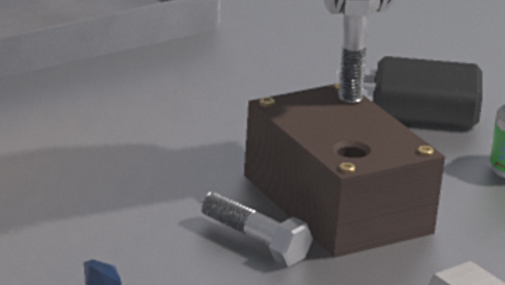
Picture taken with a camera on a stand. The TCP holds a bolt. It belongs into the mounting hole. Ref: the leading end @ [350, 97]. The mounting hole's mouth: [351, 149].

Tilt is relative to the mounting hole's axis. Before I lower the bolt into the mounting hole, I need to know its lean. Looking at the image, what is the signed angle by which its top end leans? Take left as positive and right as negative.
2°
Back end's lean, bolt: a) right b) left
b
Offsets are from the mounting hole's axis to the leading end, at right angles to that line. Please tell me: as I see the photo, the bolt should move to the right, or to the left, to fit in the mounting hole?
To the right
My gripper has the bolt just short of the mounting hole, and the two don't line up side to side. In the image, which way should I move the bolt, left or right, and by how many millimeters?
Right, 3 mm
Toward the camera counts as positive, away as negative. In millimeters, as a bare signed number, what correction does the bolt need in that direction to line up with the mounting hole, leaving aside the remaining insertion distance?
44
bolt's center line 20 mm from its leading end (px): [353, 52]
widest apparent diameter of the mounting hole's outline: 30 px
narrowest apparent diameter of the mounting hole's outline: 13 px
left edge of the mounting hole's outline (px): [337, 148]
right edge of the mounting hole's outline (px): [366, 150]
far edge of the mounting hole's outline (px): [352, 142]
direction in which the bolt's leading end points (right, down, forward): [0.02, 0.82, 0.57]
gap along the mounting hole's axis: 1 mm
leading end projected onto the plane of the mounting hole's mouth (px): [350, 100]
